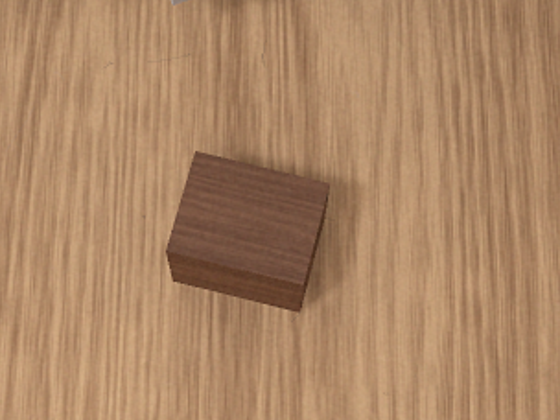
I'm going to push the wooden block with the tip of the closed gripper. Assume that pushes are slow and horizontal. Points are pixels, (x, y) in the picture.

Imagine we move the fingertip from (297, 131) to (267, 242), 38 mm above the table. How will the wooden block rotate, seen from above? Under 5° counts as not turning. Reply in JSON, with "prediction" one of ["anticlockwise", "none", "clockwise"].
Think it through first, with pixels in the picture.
In the picture, it goes mostly down.
The center of mass is at (249, 233). Projected to the push's height, it's at (248, 220).
The push's line passes right of the center of mass.
Pushing down, right of the center of mass, turns it clockwise.
Answer: {"prediction": "clockwise"}
